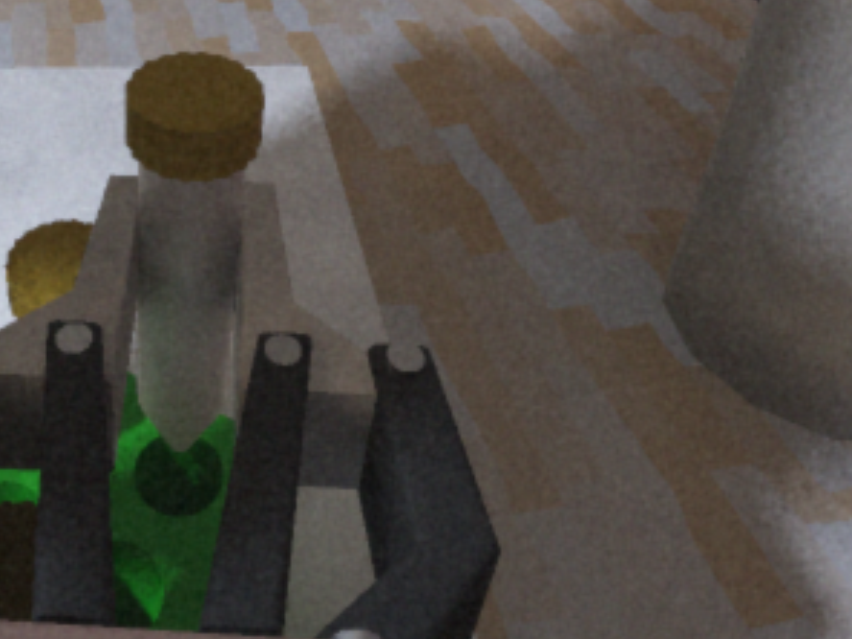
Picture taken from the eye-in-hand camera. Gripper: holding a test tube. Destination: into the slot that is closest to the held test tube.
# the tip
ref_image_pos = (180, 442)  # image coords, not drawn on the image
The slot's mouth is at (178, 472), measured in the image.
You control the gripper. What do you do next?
It's lined up and straight, so slide it straight in.
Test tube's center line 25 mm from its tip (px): (184, 348)
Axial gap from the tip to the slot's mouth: 9 mm
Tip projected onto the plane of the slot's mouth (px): (179, 472)
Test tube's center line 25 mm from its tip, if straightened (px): (183, 348)
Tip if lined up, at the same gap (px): (179, 442)
